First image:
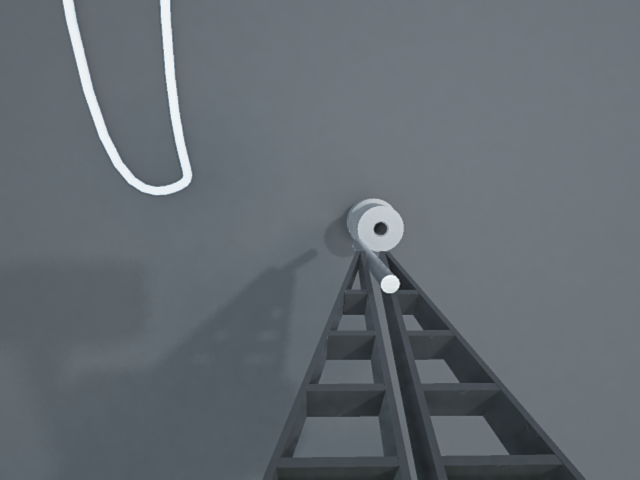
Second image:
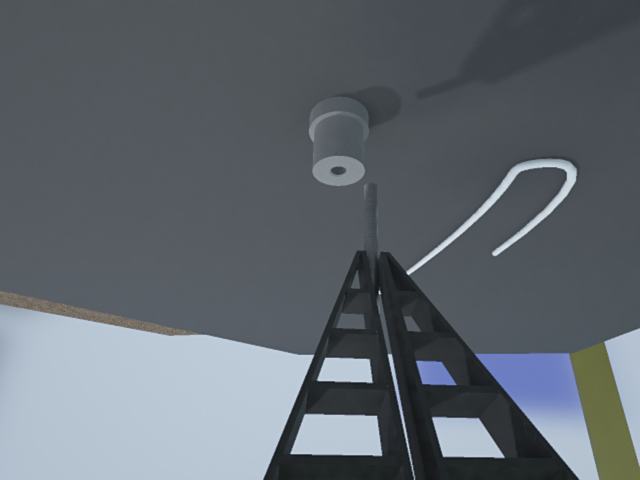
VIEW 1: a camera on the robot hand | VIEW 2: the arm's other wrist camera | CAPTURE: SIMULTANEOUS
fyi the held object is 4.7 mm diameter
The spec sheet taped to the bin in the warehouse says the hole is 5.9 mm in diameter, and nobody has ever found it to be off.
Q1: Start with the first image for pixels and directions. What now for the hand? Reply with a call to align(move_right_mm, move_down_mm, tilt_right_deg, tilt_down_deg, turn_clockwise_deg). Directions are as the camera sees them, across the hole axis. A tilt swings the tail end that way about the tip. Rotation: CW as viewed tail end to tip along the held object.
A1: align(10.9, -4.9, -1, 0, 0)
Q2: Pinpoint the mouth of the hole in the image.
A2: [380, 229]
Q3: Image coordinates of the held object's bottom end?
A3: [357, 244]
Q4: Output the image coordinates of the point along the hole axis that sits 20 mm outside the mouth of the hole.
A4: [391, 236]
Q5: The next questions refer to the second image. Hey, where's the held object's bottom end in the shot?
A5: [370, 186]
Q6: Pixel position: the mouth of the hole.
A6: [338, 171]
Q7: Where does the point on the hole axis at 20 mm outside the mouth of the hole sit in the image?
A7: [338, 219]
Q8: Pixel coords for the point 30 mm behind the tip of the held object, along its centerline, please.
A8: [371, 265]
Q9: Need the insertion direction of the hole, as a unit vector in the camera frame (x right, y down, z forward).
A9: [0.03, -0.92, 0.39]
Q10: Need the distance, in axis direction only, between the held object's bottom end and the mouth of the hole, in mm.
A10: 8.7 mm
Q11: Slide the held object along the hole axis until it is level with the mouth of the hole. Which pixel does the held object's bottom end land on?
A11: [369, 166]
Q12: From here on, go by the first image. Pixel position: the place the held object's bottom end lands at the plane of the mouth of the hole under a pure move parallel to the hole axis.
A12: [355, 240]
